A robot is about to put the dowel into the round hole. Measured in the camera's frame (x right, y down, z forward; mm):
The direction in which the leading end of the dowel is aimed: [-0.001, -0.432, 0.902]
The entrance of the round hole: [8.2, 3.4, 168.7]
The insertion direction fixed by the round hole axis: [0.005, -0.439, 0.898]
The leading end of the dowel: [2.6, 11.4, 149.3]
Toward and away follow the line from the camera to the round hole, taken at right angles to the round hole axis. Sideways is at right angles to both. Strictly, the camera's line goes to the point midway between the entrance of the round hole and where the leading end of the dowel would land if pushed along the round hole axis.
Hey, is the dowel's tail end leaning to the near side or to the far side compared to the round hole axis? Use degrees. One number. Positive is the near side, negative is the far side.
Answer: 0
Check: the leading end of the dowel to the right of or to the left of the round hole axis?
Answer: left
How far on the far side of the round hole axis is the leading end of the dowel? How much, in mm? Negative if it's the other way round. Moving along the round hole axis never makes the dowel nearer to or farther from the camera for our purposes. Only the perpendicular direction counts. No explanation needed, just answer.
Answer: -1.7
